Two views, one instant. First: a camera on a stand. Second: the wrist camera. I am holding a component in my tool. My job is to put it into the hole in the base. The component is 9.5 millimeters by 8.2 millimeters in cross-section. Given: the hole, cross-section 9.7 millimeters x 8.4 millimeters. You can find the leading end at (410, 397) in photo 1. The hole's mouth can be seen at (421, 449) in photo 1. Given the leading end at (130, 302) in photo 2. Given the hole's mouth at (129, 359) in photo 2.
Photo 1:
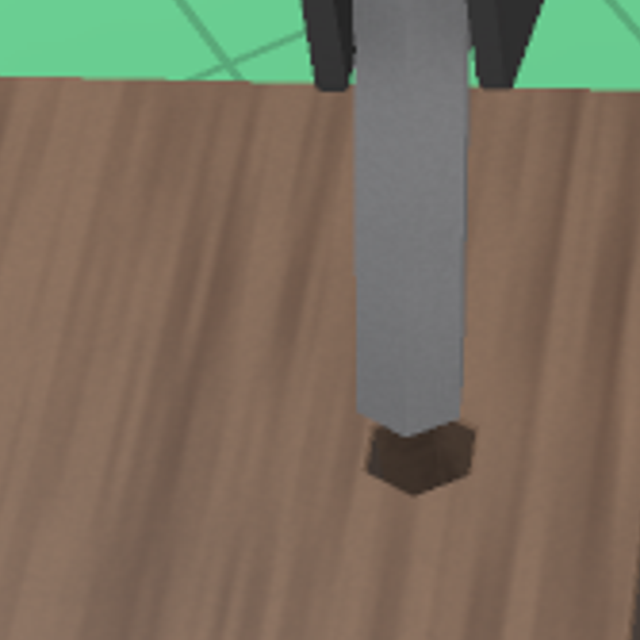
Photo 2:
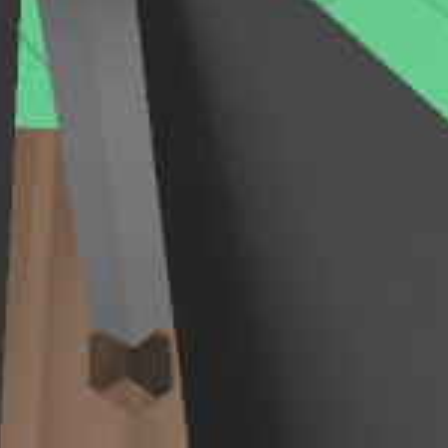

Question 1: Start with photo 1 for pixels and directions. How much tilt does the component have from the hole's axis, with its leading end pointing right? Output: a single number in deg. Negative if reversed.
-6
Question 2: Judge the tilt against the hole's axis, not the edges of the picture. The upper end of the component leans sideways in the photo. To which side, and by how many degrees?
Right, 6°
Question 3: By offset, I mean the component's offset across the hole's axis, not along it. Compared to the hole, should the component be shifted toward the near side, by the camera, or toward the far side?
Toward the far side, 1 mm.
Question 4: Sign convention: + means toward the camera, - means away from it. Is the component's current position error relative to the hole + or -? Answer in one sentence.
The error is +.
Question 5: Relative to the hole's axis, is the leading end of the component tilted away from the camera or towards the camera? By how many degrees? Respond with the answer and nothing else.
Away, 1°
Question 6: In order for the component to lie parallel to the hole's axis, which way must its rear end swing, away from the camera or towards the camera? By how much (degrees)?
Away, 1°
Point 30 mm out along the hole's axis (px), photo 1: (379, 190)
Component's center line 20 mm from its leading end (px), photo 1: (411, 225)
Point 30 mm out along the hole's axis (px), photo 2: (137, 148)
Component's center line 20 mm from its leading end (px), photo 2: (111, 160)
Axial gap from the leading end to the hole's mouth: 7 mm
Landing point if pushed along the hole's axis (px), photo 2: (129, 349)
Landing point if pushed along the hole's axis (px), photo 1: (420, 458)
